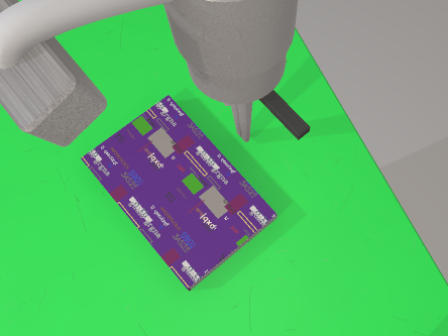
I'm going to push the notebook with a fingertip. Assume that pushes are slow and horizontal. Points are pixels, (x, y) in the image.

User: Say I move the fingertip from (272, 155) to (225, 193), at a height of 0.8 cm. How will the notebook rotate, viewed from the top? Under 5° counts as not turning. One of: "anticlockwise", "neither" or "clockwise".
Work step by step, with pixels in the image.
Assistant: In the image, it goes mostly left.
The center of mass is at (178, 188).
The push's line passes below the center of mass.
Pushing left, below the center of mass, turns it clockwise.
Answer: clockwise
